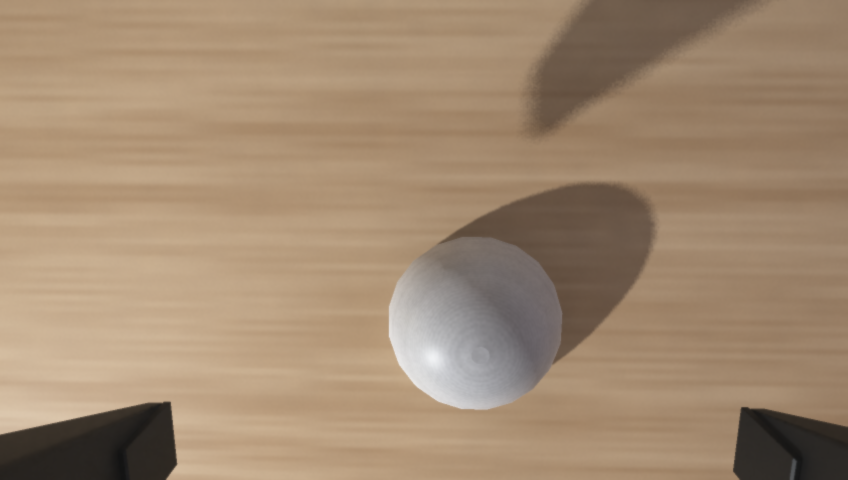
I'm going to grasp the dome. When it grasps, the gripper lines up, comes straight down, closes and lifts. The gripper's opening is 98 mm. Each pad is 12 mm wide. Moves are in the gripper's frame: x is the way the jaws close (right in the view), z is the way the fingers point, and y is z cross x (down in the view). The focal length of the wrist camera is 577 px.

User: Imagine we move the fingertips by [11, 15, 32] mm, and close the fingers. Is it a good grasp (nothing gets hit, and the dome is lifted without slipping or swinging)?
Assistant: No.

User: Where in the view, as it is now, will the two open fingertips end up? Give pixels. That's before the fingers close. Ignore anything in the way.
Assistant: [285, 418] and [706, 423]
